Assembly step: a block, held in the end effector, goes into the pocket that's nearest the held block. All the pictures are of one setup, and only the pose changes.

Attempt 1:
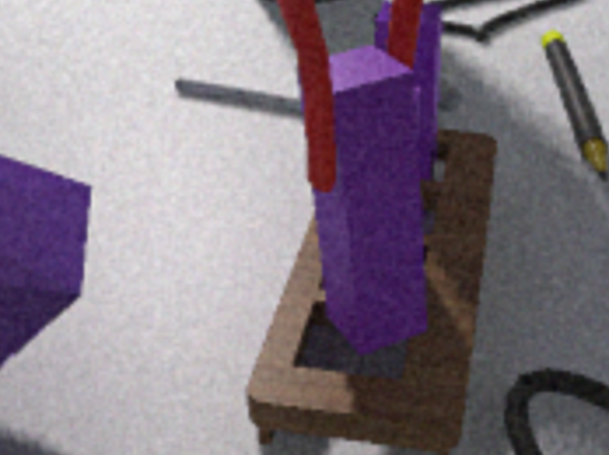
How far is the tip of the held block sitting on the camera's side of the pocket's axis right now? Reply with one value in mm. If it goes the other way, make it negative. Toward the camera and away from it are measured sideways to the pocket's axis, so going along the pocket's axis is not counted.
-0.6

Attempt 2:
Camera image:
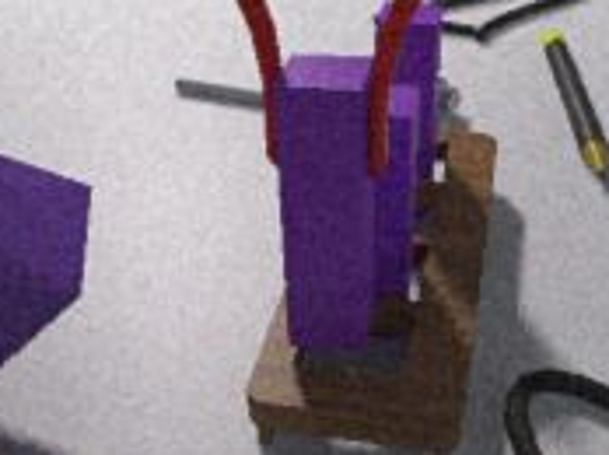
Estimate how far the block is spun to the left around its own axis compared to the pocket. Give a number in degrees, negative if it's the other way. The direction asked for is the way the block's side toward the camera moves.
-1
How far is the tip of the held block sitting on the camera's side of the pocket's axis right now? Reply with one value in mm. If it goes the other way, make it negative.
-1.0

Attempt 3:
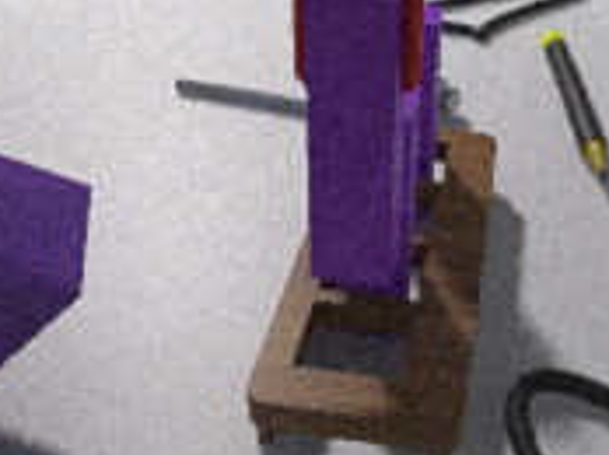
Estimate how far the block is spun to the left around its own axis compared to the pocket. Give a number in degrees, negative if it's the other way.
0
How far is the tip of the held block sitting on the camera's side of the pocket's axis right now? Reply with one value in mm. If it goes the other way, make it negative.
0.0

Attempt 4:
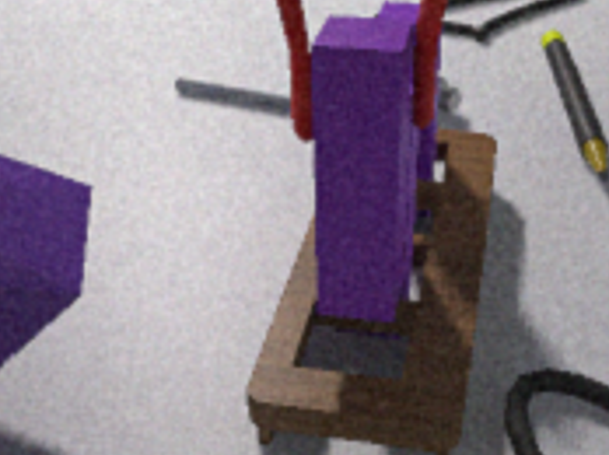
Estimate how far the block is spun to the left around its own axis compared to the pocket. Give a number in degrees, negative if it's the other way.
0
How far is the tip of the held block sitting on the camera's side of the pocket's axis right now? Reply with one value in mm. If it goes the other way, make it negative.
-2.1

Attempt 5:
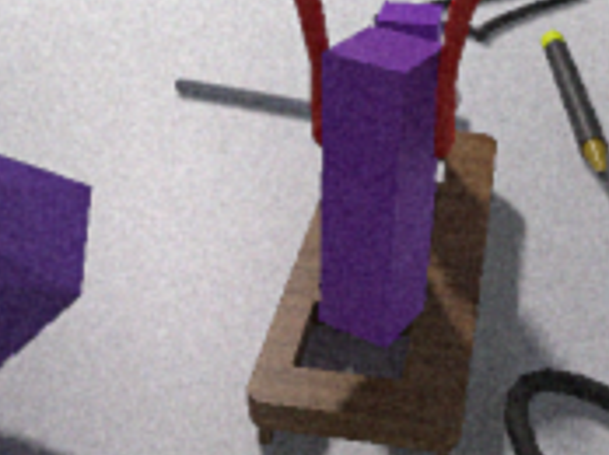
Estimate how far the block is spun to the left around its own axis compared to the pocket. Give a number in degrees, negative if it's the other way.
22
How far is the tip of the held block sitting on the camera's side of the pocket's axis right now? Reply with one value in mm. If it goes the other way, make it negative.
3.9

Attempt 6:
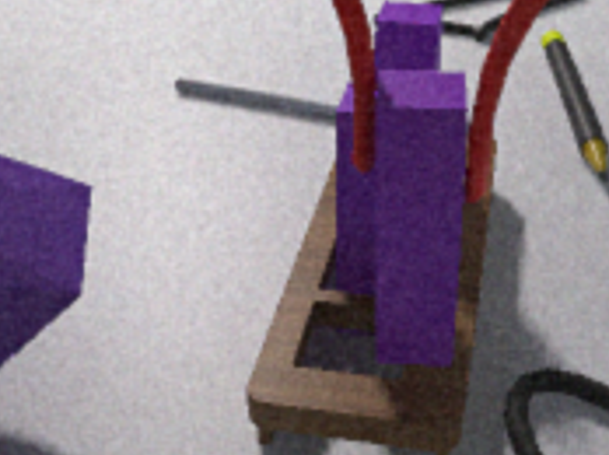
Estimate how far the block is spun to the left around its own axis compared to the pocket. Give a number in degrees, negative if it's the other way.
-6
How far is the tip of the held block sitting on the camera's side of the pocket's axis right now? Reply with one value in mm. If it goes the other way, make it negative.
1.6

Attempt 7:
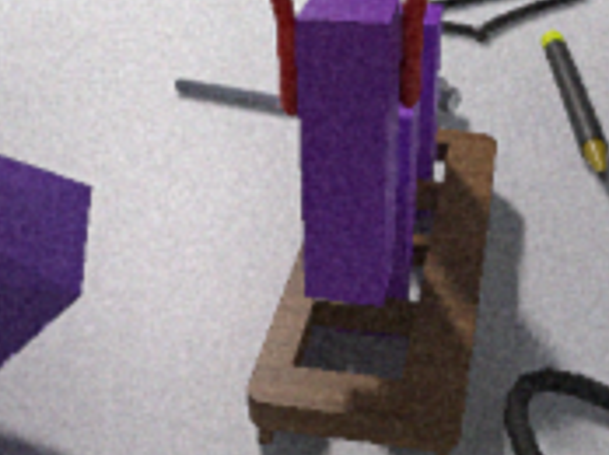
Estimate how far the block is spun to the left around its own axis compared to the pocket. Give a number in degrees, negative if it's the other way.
0
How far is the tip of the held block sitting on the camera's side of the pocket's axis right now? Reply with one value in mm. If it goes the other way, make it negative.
0.6

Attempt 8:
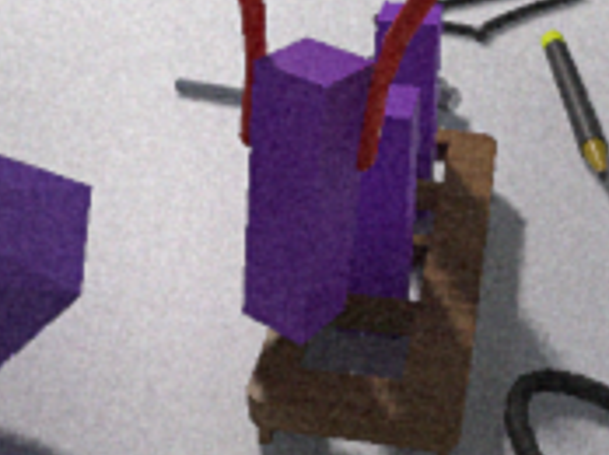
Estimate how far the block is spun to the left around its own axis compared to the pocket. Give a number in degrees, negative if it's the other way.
24
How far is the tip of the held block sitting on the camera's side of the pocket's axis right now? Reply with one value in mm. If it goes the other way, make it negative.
-3.6
